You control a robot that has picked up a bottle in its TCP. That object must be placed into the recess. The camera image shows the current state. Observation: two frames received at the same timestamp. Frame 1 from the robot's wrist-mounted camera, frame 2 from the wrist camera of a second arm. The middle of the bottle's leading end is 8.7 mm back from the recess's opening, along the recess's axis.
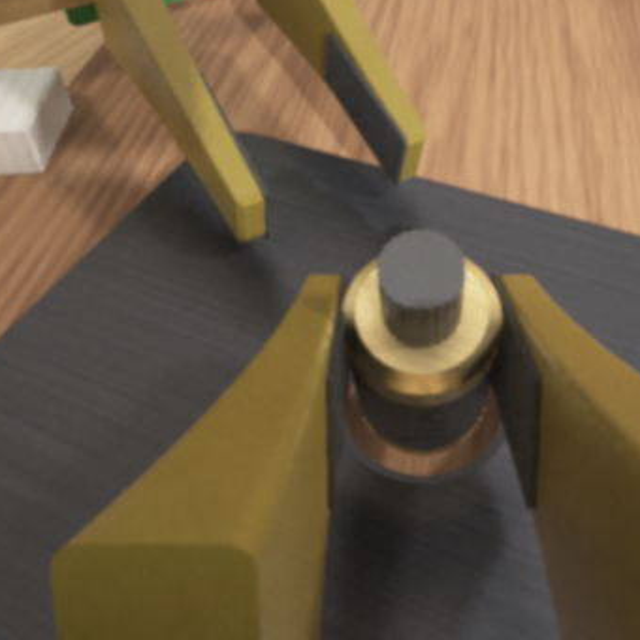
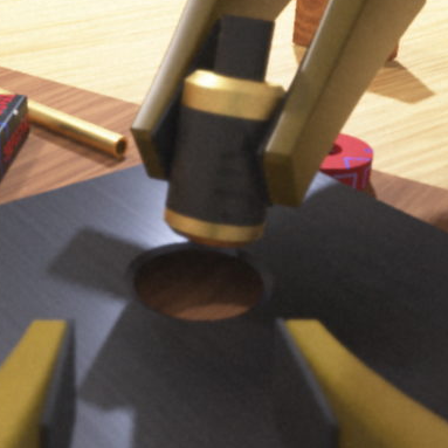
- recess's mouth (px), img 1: [423, 399]
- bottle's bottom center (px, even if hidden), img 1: [421, 393]
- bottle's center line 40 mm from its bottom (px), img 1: [421, 288]
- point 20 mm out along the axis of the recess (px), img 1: [422, 328]
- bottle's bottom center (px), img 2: [211, 234]
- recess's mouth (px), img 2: [198, 278]
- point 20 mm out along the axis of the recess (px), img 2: [202, 195]
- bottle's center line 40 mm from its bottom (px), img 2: [244, 46]
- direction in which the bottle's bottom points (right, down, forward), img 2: [-0.15, 0.95, 0.26]
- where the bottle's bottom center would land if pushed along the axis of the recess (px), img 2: [209, 268]
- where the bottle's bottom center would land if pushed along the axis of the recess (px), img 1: [422, 422]
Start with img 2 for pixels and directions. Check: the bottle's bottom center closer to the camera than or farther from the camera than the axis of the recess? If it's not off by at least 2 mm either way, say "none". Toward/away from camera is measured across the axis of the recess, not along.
farther
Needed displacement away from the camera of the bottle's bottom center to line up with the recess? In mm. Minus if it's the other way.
-4
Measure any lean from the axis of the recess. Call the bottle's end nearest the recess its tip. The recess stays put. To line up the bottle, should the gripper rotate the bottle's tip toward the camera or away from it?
Rotate the tip 15° away from the camera.
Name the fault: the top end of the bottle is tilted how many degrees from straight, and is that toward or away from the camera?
15 degrees away from the camera
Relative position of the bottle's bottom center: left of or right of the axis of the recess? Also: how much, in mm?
right, 2 mm
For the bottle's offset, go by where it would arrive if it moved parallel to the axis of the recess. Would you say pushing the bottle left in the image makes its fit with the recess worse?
No
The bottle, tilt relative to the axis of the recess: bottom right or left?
left
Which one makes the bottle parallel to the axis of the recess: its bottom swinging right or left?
right
